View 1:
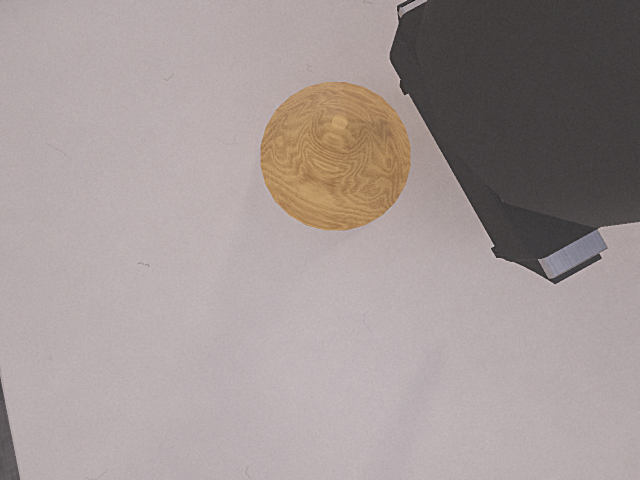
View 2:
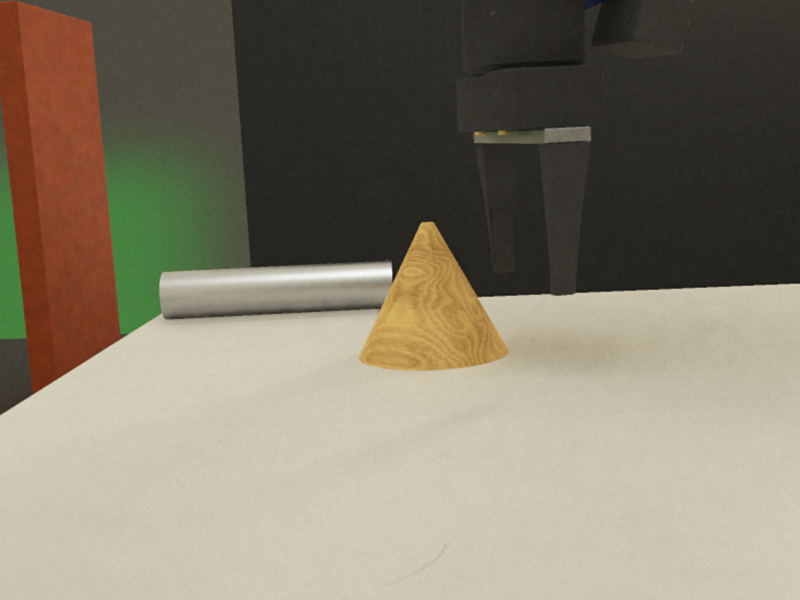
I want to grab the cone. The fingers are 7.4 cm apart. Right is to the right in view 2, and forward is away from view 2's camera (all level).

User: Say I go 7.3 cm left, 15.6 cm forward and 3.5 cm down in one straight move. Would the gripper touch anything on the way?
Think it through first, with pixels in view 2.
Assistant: Path of the gripper's tip: (531, 282) to (381, 309)
Height above the table: 3.6 cm to 0.1 cm
After 6.3 cm, a finger hits the cone at (479, 305).
Answer: Yes
